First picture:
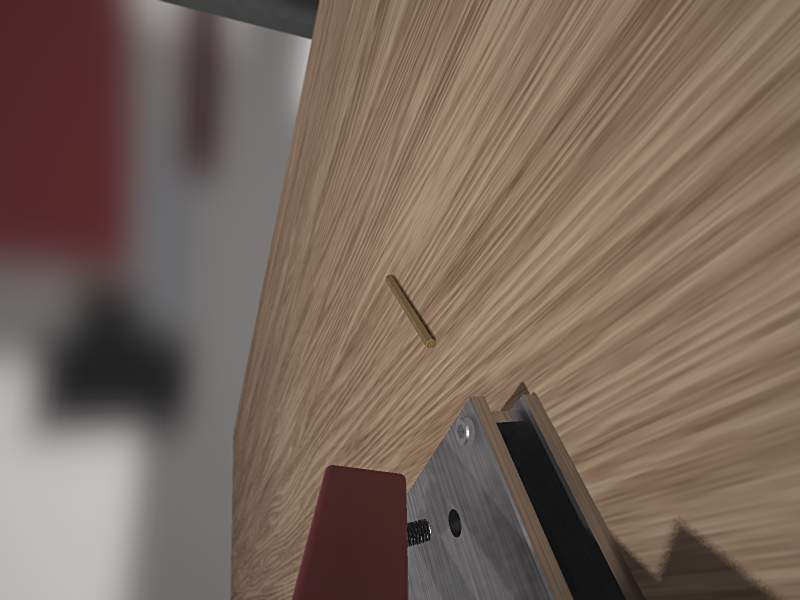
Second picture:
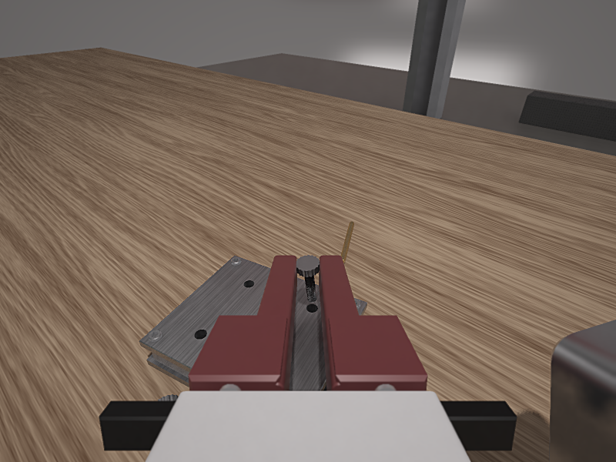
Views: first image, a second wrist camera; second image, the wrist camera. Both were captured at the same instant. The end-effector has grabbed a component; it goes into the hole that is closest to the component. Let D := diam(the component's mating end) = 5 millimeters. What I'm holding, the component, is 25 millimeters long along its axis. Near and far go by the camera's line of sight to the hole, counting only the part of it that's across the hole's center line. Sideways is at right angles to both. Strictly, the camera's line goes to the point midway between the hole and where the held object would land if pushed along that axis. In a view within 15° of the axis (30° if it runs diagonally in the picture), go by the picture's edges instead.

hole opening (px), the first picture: (454, 523)
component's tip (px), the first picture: (427, 529)
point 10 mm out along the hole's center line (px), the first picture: (416, 529)
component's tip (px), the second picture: (312, 299)
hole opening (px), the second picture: (312, 308)
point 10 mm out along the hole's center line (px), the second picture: (312, 294)
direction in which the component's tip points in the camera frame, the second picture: [0.10, 0.81, 0.57]
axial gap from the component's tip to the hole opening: 7 mm
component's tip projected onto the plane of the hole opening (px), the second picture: (312, 309)
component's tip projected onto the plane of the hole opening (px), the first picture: (456, 525)
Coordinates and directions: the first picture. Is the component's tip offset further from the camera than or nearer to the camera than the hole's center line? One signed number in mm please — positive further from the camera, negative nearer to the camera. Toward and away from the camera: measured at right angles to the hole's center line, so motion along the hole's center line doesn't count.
-1
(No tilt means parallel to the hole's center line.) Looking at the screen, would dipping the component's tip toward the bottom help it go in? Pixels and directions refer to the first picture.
Yes
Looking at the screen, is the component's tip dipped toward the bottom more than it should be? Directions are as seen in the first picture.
No
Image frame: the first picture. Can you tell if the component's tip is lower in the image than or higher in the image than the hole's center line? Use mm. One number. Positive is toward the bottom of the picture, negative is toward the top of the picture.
1
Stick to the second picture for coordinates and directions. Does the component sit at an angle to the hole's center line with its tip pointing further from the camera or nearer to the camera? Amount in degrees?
1° further
